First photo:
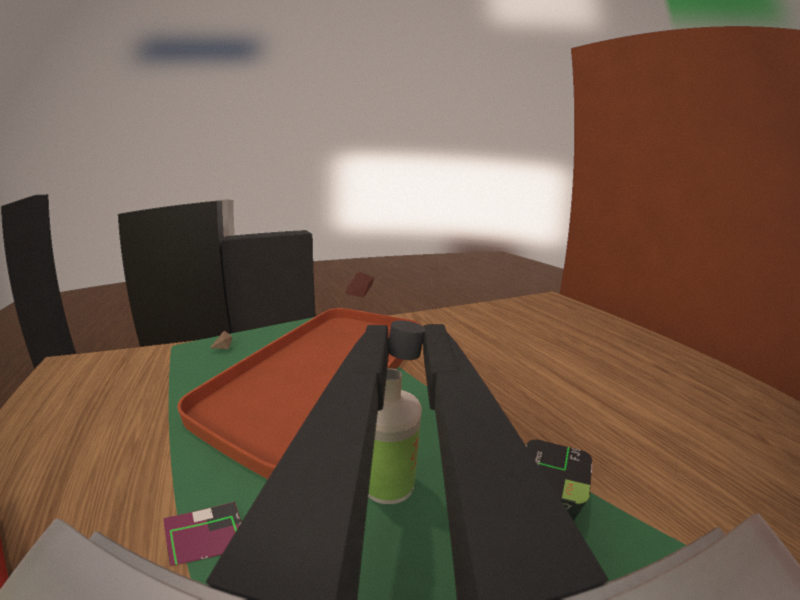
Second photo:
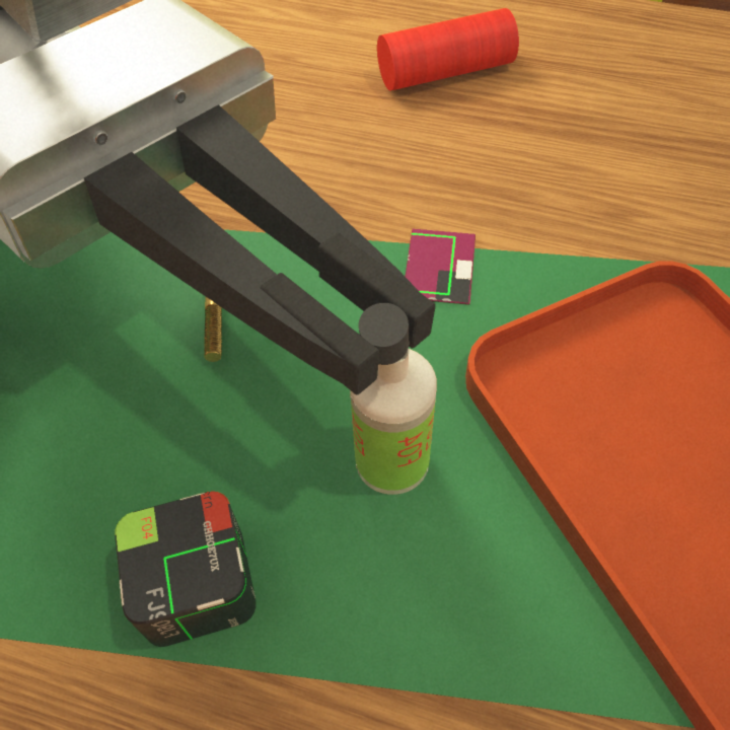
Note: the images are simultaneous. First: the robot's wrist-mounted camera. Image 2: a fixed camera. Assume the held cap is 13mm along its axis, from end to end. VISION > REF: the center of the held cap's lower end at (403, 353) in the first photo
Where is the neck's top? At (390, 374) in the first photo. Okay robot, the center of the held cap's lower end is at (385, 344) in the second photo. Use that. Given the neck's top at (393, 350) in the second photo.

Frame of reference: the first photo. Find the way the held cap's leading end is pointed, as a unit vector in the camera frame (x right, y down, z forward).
[-0.17, 0.96, 0.24]
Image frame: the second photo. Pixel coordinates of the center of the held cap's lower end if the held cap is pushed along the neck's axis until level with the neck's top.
(385, 362)
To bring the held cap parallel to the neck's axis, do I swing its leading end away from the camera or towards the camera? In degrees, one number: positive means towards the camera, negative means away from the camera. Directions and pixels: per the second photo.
8.5
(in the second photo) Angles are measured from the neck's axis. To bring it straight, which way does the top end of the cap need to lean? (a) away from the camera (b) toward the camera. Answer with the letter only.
a
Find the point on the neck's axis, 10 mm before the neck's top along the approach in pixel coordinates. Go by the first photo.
(391, 354)
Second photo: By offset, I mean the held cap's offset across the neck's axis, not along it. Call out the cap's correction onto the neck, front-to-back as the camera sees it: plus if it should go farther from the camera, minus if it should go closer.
+5.0 mm
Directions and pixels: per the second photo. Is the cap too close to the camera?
Yes.
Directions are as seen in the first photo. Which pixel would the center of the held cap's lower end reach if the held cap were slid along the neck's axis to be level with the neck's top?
(402, 372)
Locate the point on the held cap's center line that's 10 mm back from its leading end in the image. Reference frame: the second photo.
(383, 328)
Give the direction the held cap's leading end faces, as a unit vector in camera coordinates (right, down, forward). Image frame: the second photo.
[0.06, 0.44, 0.90]
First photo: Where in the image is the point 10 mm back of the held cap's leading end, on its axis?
(407, 332)
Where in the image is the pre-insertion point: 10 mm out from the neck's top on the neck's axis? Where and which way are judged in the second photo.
(393, 332)
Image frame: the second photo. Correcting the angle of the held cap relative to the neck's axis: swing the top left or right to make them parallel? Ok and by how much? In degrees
Right, 2.1 degrees
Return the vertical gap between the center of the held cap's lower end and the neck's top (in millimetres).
10.3 mm
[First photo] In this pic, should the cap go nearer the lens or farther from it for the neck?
Nearer
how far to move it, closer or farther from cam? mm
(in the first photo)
closer, 1.4 mm
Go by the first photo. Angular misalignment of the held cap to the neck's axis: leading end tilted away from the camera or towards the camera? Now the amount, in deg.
Towards, 4.3 degrees
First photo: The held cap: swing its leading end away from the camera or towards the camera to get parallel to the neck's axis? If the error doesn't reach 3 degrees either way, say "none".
Away
